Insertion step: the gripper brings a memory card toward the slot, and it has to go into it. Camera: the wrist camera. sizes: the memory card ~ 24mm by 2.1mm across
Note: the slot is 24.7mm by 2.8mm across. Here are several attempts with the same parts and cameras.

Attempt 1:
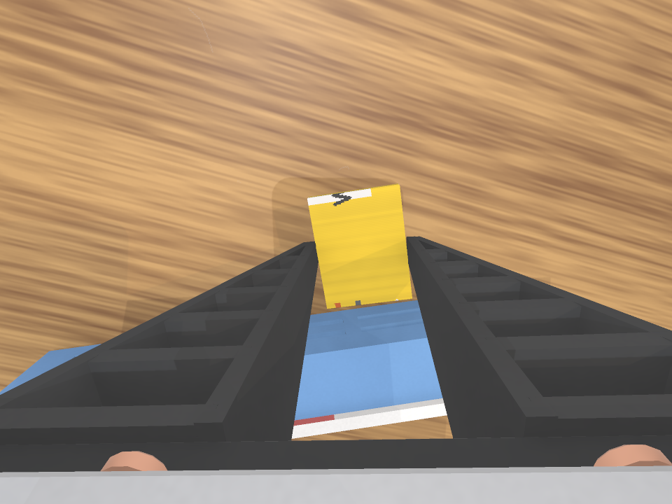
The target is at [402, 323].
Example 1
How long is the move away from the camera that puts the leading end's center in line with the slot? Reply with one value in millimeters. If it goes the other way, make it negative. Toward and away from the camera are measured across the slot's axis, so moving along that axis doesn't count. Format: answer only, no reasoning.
4.3
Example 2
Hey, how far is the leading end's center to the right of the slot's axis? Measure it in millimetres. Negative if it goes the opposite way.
-8.9
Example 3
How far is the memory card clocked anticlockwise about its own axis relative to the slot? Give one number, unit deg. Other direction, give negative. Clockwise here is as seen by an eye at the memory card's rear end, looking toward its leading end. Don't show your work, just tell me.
-8
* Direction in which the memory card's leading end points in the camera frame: [0.16, 0.95, 0.28]

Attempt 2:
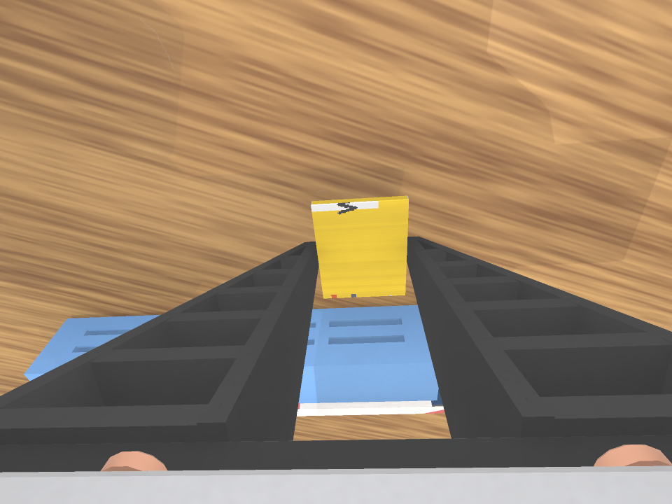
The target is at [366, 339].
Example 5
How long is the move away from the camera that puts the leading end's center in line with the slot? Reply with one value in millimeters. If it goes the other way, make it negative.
0.0
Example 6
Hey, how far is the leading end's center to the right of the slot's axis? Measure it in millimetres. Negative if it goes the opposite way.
0.0
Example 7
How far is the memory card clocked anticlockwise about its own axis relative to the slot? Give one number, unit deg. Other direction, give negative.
0
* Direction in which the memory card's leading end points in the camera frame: [0.08, 0.80, 0.59]

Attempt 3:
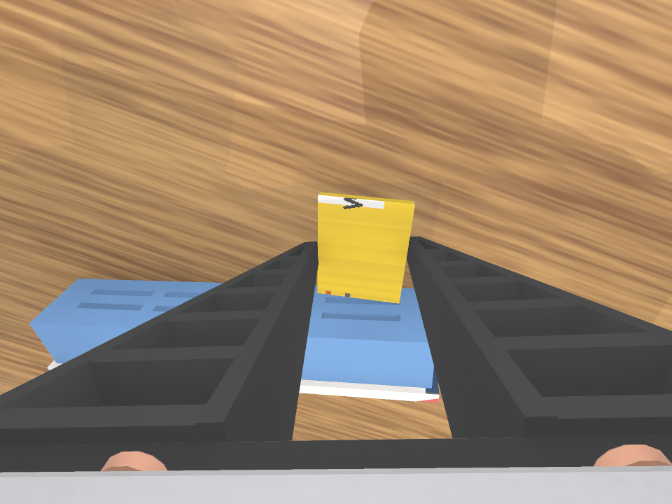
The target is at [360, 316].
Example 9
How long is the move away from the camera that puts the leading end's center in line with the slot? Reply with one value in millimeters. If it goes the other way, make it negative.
3.0
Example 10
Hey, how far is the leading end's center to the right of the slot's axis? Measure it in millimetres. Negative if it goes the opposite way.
-0.4
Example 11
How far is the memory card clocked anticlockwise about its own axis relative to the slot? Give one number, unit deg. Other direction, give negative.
-1
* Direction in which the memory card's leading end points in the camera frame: [-0.03, 0.83, 0.56]
